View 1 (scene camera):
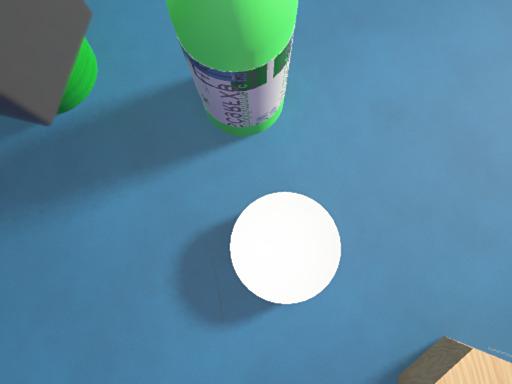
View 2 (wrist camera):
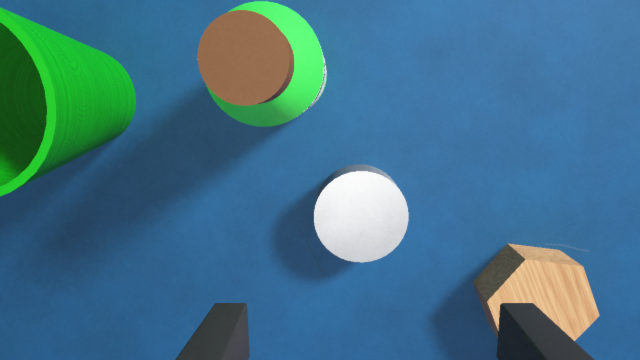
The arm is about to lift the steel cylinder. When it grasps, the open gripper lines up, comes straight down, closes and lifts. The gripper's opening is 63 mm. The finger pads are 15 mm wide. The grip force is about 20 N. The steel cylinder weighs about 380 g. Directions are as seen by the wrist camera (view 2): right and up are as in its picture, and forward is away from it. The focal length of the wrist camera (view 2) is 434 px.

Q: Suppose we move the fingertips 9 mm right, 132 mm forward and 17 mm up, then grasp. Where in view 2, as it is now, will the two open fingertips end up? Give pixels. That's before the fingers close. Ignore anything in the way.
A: (304, 217) and (417, 216)

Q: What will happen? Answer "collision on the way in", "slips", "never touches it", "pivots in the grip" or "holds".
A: holds

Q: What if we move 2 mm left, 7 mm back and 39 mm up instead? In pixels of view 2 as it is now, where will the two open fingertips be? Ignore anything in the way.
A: (236, 175) and (503, 173)

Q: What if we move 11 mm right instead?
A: (290, 330) and (541, 331)

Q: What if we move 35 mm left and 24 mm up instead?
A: (113, 235) and (360, 234)

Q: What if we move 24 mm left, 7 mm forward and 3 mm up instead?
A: (164, 308) and (397, 308)
